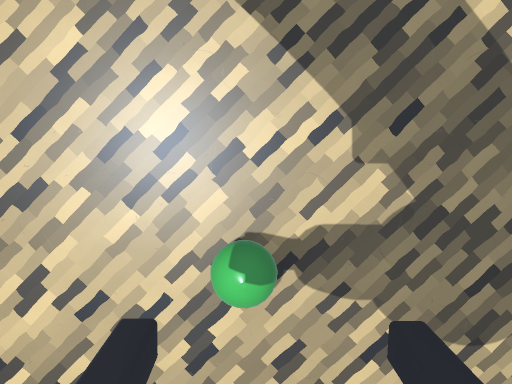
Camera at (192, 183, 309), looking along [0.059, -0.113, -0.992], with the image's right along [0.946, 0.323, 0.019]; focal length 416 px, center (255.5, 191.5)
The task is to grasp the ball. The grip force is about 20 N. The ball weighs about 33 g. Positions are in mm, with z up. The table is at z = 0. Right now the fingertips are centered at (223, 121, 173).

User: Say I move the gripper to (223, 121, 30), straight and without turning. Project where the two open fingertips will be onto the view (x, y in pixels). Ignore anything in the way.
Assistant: (202, 240) and (318, 241)

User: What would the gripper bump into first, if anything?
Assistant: Nothing

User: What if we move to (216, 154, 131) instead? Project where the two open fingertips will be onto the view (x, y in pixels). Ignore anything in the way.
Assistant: (186, 220) and (369, 222)

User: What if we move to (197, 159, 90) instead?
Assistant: (166, 183) and (317, 186)

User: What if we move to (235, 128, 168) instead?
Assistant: (199, 325) and (422, 327)

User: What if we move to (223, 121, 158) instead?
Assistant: (165, 321) and (375, 322)
